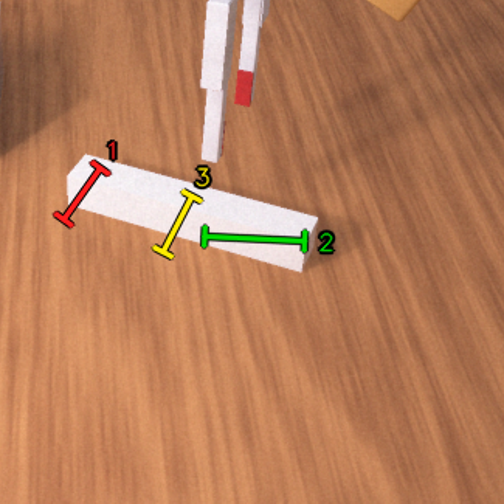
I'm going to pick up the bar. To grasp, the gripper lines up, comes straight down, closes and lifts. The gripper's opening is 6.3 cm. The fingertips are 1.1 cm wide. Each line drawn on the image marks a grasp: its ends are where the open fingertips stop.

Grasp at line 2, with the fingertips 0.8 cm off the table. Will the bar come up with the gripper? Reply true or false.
false
